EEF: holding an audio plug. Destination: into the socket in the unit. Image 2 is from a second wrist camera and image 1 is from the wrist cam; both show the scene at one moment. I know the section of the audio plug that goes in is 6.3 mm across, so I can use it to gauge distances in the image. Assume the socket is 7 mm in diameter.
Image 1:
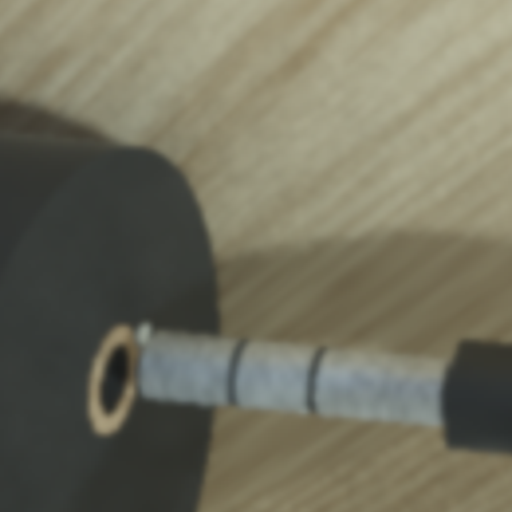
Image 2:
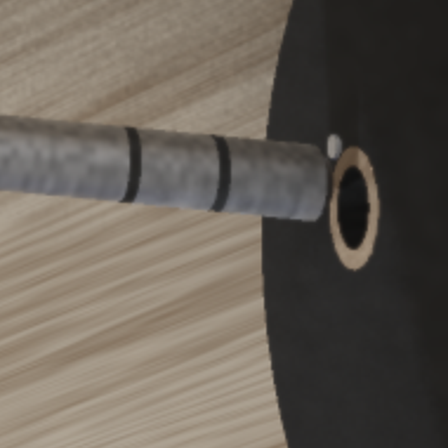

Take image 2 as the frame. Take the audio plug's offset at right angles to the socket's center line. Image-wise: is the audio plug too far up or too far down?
Too far up
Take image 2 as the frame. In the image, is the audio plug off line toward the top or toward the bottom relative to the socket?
Toward the top
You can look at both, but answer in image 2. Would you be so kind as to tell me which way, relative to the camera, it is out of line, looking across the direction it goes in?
Away from the camera
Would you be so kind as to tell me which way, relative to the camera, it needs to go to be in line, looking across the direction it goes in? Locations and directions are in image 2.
Toward the camera
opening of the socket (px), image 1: (114, 379)
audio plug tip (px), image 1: (144, 363)
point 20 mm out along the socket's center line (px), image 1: (324, 400)
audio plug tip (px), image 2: (323, 183)
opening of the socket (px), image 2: (353, 207)
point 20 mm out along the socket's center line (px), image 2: (117, 184)
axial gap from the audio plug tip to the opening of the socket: 2 mm
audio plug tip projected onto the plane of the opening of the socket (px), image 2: (346, 185)
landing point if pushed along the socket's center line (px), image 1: (124, 361)
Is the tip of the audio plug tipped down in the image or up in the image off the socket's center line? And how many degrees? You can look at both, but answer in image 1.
0.0°
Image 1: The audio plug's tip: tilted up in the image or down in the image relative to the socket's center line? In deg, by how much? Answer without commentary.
0.0°
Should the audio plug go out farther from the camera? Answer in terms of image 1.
No
